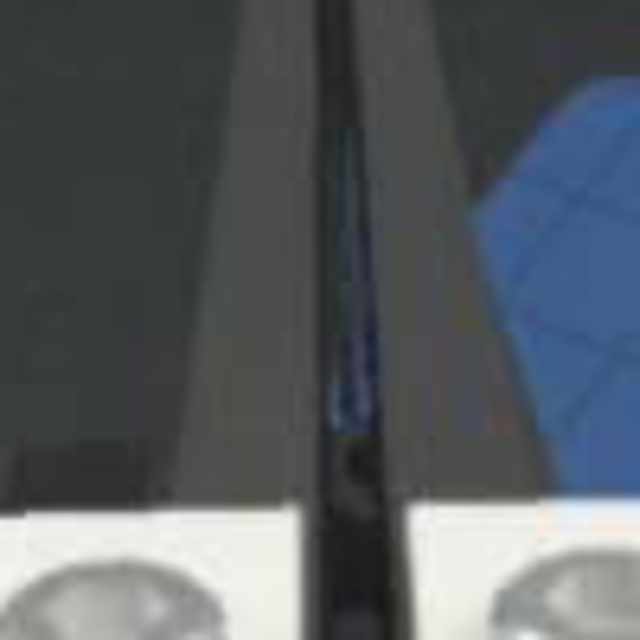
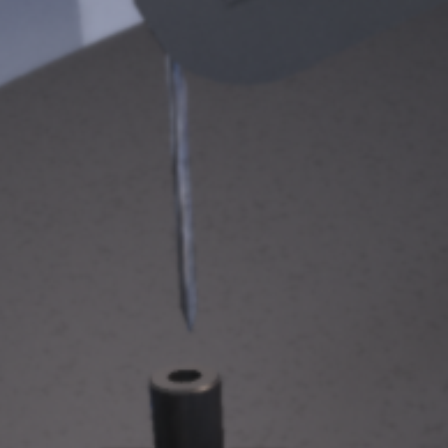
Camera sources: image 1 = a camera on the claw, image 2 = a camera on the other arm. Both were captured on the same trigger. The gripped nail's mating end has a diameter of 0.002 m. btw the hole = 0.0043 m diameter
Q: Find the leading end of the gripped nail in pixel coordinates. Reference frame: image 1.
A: (350, 427)

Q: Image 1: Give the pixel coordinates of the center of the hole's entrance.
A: (371, 463)

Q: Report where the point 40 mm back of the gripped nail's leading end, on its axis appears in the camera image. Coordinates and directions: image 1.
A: (335, 46)

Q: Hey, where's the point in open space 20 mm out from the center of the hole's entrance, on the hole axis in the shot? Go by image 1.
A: (366, 299)

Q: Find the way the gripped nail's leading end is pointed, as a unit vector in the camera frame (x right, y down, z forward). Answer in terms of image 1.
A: [0.09, 0.66, 0.74]

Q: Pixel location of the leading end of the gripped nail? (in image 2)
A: (190, 332)

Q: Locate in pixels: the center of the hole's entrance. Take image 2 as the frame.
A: (184, 376)

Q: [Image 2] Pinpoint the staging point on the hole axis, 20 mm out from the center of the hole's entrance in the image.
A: (174, 219)

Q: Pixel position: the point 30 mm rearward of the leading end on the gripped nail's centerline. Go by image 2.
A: (176, 80)

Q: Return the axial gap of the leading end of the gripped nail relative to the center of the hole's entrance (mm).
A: 6.3 mm

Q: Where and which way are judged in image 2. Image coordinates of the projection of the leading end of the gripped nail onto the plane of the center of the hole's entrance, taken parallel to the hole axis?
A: (193, 380)

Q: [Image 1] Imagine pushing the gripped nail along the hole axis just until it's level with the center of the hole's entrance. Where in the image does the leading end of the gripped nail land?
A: (352, 475)

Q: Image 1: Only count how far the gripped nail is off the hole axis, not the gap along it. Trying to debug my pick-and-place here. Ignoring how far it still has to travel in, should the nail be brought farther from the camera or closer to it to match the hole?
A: Farther

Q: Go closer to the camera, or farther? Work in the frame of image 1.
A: Farther.

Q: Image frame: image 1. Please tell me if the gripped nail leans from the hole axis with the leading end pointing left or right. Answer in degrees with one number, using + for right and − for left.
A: 0

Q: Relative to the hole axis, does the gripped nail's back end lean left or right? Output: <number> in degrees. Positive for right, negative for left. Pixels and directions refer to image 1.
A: 0

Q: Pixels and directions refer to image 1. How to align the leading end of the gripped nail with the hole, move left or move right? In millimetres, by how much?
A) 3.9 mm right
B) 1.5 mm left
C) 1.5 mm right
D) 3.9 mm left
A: C

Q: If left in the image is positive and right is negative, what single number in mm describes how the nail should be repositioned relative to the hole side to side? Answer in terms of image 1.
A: -1.5 mm

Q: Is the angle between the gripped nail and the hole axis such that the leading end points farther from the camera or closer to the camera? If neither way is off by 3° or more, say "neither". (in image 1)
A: neither
